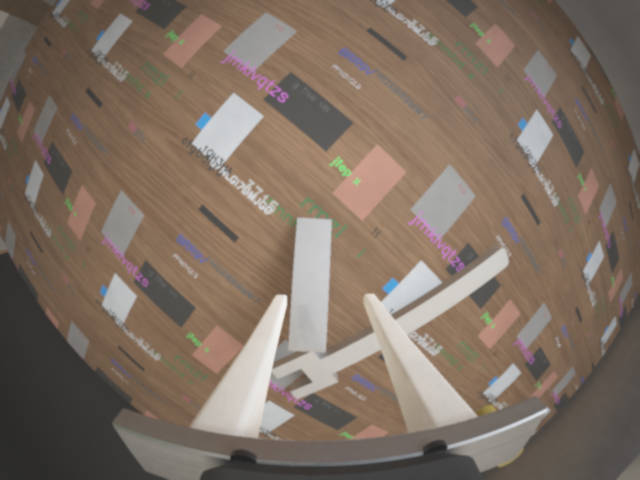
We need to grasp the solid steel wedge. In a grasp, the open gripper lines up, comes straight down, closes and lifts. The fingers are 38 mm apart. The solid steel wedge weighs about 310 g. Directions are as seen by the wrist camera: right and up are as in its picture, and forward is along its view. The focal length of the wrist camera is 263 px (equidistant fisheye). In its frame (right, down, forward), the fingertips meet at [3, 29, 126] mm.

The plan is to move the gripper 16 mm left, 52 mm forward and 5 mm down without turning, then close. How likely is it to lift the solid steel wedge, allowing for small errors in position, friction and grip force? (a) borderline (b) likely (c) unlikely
a
